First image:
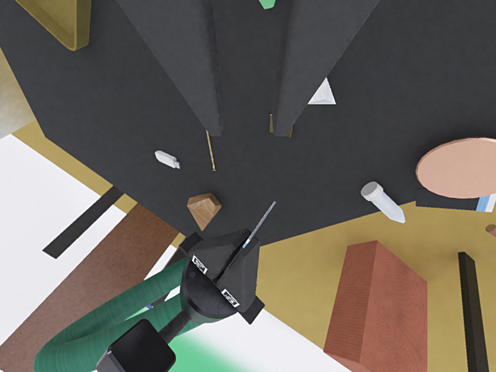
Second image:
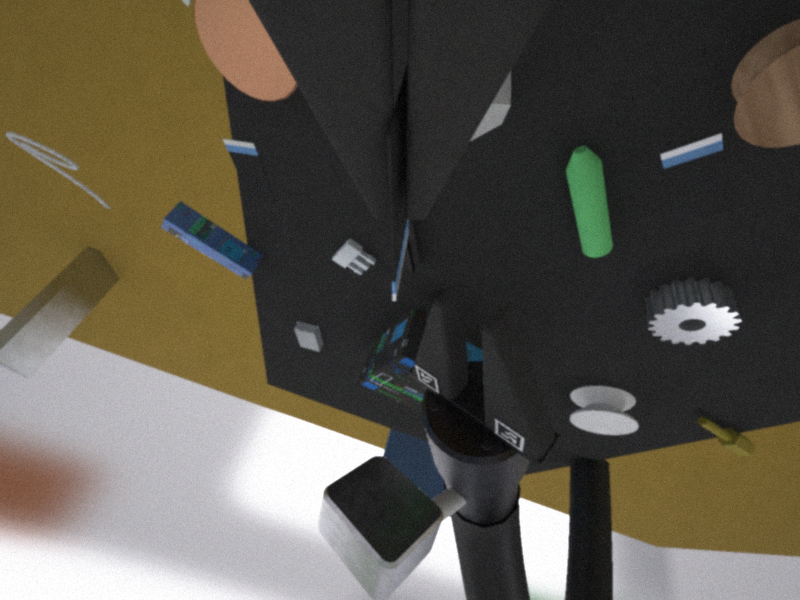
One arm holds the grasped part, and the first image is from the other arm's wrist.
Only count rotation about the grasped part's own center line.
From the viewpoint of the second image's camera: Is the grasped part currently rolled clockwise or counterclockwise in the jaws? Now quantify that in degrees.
Clockwise, 9°

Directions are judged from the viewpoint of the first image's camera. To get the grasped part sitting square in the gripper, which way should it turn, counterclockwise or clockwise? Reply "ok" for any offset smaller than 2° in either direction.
Clockwise

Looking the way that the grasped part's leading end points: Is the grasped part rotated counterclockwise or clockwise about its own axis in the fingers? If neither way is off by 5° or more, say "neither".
Clockwise

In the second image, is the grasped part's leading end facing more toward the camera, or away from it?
Away
